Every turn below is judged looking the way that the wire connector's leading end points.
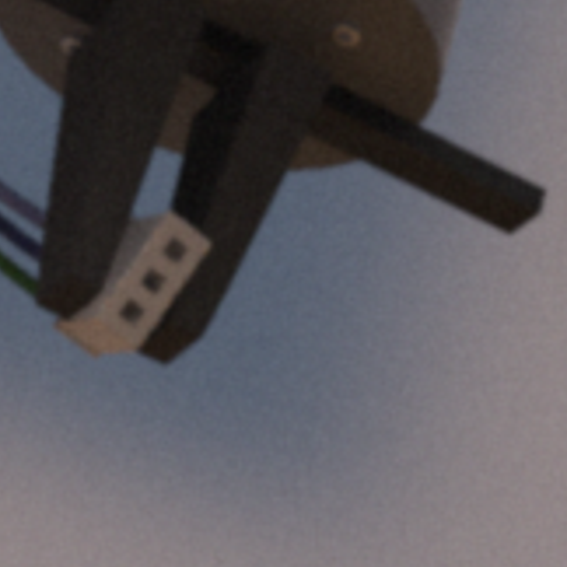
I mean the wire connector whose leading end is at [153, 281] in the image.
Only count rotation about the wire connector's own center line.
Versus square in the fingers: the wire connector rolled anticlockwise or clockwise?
Anticlockwise
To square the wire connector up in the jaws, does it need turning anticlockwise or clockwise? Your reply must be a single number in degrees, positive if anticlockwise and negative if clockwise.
-12.3
